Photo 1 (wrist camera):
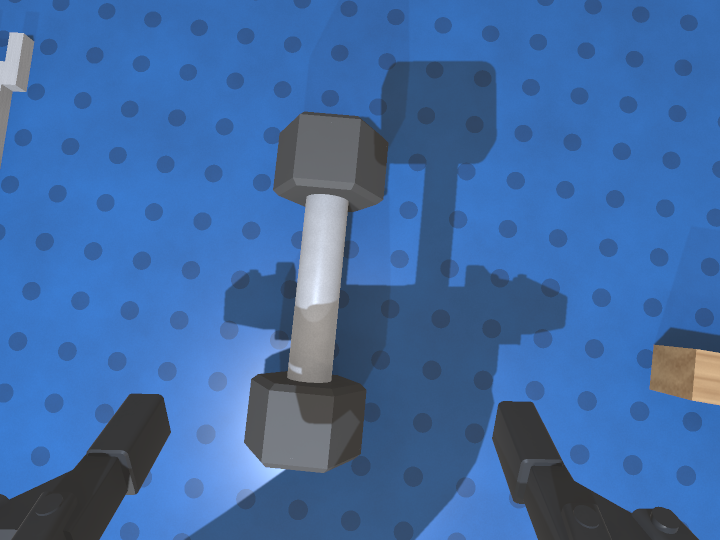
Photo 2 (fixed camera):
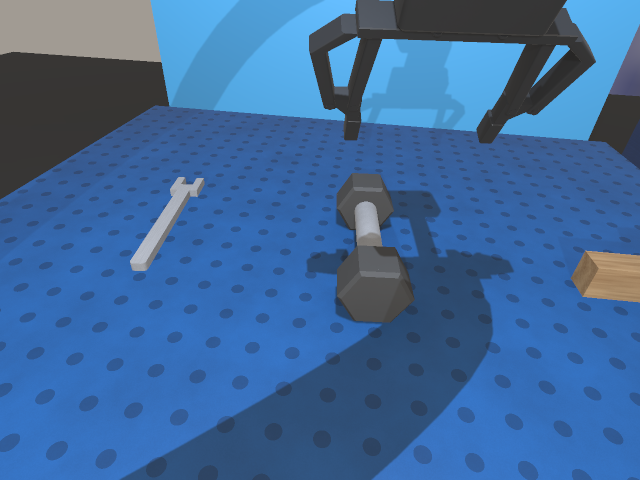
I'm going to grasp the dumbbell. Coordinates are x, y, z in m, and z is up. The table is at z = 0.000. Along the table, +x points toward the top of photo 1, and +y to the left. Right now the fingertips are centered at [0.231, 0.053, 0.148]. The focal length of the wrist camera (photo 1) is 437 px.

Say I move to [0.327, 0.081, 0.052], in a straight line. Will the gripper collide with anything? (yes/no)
no

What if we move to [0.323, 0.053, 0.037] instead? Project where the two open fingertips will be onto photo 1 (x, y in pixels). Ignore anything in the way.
[265, 193] and [428, 196]
